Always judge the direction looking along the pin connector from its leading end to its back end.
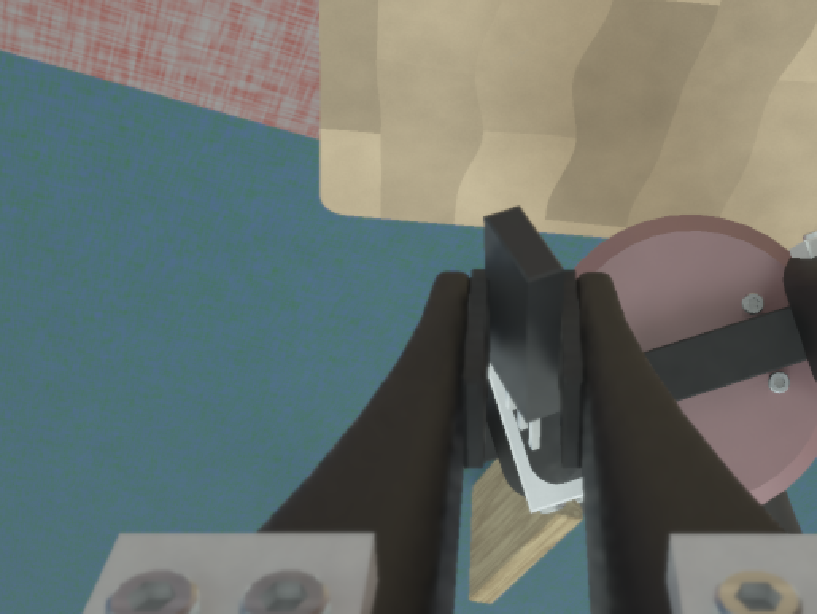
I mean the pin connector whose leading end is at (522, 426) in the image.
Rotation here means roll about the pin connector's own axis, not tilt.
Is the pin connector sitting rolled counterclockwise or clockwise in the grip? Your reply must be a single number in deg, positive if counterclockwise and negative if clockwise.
-26
